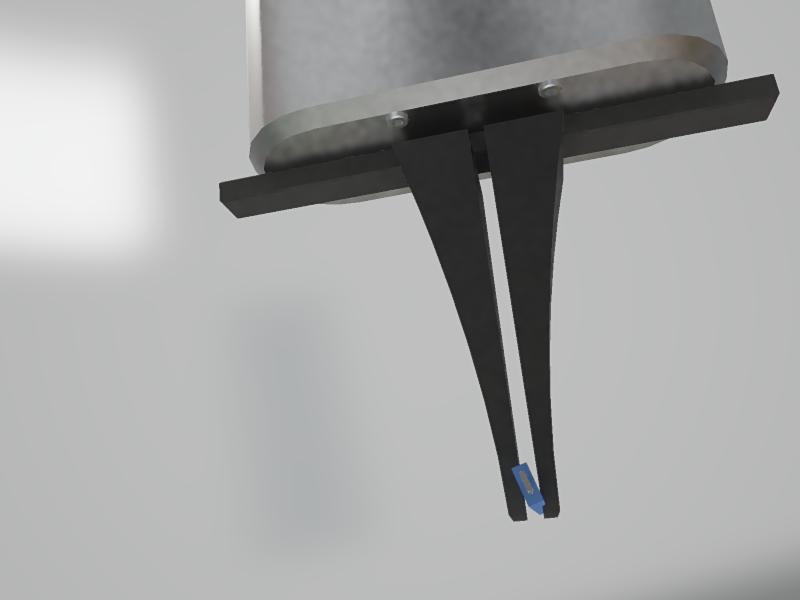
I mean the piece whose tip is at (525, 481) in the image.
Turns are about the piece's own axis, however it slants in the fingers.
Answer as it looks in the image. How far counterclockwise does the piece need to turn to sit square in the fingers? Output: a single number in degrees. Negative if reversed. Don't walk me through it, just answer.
-17

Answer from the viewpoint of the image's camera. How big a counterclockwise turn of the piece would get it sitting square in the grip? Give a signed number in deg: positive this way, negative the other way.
-17
